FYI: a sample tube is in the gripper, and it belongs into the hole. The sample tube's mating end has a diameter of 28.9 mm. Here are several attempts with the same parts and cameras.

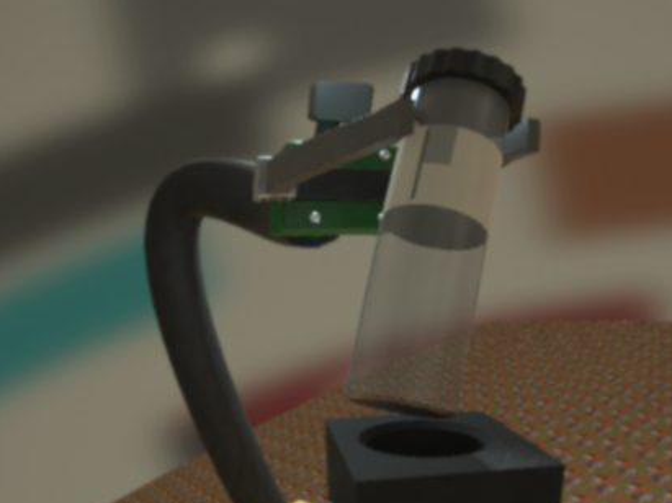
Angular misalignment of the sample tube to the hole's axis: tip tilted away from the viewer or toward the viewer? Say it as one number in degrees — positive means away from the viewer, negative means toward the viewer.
-20

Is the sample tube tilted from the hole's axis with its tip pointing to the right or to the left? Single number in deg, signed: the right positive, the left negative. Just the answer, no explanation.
-9

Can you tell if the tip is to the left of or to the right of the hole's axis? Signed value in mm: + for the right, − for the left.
-6.6

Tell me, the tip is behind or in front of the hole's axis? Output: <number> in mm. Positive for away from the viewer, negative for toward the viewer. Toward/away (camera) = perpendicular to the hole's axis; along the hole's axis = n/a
-0.4

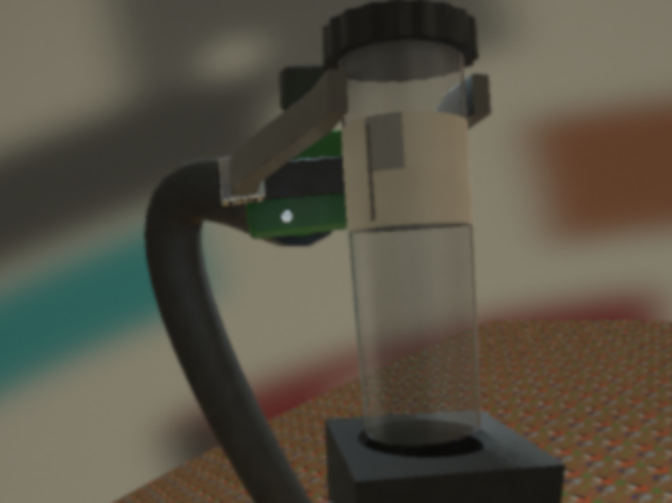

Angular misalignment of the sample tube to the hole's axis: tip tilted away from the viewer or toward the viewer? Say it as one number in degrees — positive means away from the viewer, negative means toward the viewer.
2

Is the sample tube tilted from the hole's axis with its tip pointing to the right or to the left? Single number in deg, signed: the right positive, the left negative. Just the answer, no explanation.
5

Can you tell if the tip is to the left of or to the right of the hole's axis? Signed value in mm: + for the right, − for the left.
-0.5

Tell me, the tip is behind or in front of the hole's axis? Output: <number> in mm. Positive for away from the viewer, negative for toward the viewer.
-2.9

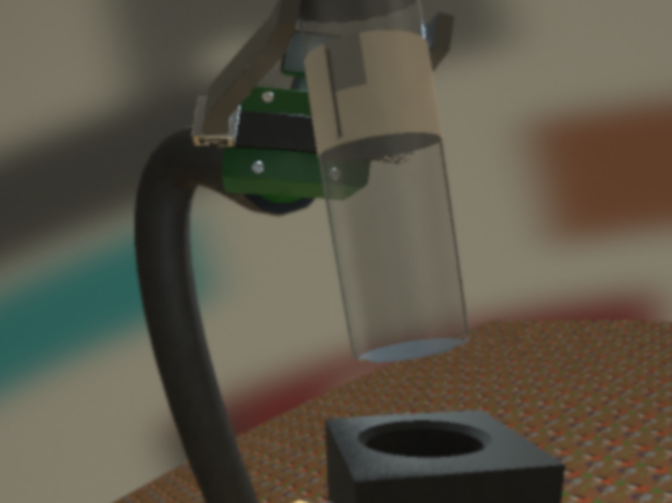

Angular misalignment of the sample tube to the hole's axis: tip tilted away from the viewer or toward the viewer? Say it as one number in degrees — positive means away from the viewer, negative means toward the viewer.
2

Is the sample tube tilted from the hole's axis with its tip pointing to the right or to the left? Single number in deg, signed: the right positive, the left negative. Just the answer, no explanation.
9

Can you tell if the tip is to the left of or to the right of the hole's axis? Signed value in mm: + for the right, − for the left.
-3.8

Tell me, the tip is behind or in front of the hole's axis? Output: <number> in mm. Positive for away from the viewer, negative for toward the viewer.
-2.2

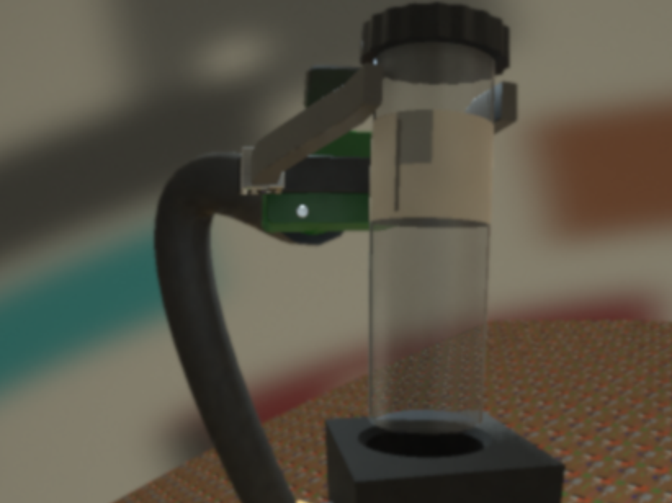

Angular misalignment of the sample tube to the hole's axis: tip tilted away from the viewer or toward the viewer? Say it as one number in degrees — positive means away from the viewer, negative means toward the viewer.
0

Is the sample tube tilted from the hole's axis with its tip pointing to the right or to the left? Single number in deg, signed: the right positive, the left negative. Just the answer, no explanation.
0

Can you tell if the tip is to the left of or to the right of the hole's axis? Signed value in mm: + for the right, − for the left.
0.0

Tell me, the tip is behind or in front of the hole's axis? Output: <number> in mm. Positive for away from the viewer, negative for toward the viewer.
0.0

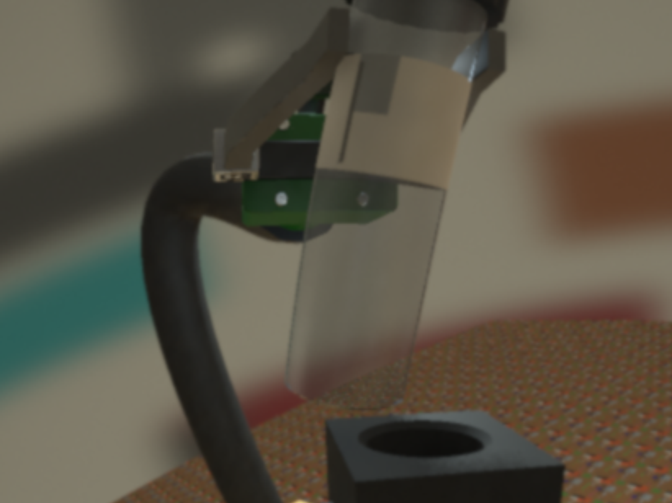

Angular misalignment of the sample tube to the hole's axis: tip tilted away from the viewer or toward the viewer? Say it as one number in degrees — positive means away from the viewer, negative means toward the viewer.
7

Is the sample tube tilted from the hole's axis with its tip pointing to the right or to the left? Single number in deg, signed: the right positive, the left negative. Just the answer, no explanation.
-10

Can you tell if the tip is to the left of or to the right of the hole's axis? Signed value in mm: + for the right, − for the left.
-20.0

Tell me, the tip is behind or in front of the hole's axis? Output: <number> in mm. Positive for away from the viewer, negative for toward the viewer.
-7.2

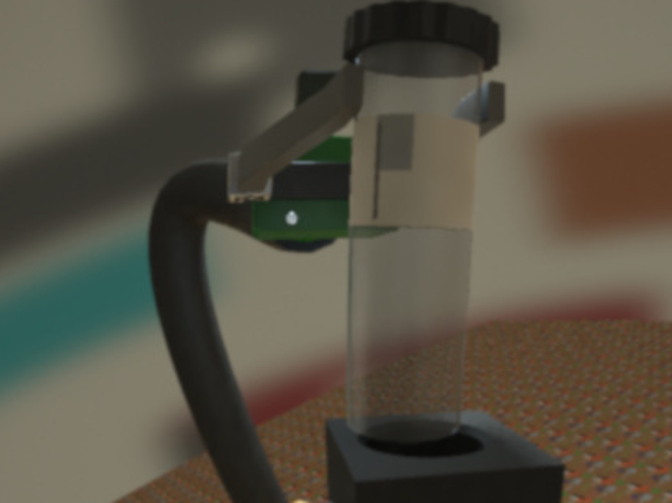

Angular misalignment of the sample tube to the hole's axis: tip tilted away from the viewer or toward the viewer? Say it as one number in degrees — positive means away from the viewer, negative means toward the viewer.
4

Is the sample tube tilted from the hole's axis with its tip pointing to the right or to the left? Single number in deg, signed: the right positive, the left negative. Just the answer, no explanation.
-1

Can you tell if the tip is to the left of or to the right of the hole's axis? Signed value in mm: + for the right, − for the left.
-5.6

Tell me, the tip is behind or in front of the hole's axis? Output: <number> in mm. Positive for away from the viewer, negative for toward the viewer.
0.6

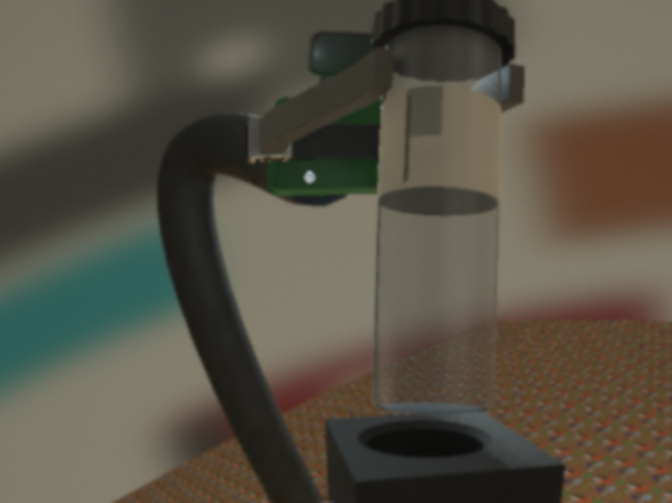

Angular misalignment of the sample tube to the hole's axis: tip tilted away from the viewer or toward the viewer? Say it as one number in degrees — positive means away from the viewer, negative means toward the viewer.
-7

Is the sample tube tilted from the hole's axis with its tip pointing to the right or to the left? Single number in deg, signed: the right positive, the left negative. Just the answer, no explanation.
0

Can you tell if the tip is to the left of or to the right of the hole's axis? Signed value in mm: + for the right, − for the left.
1.8

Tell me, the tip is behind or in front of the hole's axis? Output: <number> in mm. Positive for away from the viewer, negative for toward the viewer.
-7.4

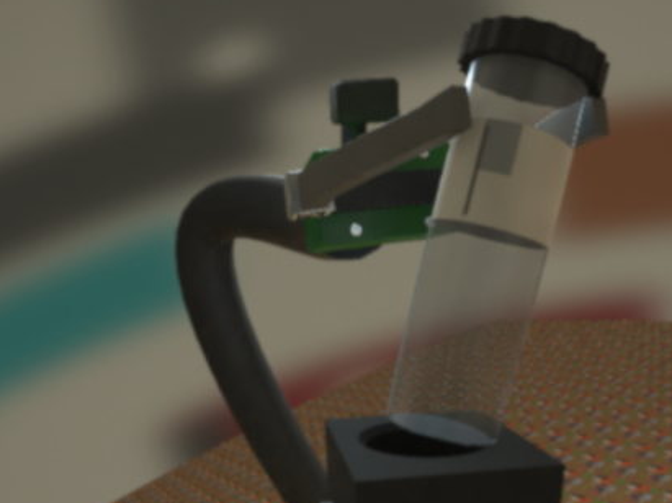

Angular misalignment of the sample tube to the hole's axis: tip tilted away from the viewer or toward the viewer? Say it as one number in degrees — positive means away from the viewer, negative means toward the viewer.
-1

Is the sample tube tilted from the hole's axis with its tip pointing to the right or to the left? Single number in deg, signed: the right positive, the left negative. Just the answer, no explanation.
-12

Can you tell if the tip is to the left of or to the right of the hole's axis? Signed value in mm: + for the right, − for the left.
4.1

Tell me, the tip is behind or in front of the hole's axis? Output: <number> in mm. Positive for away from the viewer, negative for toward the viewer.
-1.9
